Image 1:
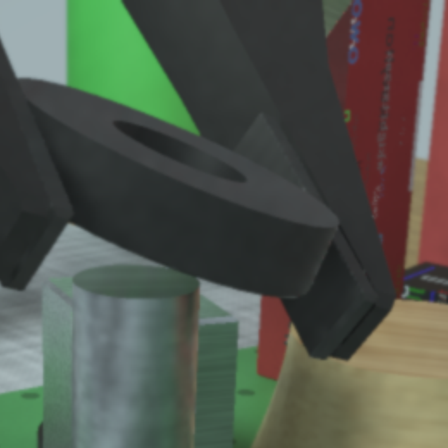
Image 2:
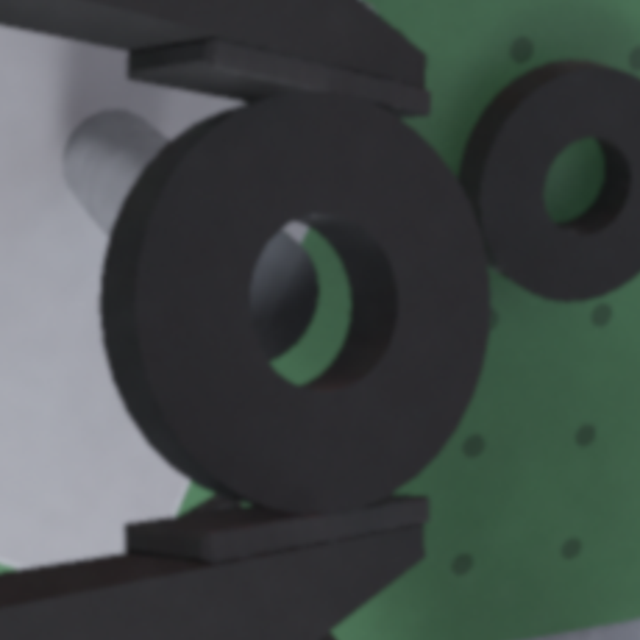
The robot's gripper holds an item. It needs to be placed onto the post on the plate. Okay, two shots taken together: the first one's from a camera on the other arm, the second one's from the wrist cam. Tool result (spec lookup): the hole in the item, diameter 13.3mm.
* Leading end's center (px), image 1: (151, 221)
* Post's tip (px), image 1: (136, 281)
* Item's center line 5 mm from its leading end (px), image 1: (172, 171)
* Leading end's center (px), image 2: (280, 304)
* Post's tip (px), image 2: (252, 298)
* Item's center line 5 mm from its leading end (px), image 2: (312, 302)
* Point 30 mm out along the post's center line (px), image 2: (398, 434)
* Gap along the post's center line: 6 mm
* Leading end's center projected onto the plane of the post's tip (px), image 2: (258, 283)
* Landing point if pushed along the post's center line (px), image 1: (149, 280)
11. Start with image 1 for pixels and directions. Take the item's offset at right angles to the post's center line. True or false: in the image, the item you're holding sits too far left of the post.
False
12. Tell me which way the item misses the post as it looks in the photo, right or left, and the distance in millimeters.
Right, 1 millimeter
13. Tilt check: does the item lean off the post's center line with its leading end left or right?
Left
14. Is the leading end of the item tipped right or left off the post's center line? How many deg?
Left, 20°
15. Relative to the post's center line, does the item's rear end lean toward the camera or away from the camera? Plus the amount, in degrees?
Away, 1°
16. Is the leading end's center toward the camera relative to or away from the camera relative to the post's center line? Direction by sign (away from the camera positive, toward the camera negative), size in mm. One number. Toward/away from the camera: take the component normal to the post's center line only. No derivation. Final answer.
0
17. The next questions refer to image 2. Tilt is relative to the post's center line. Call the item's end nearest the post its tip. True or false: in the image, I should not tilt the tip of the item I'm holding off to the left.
True
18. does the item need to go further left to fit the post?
yes
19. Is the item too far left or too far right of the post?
right
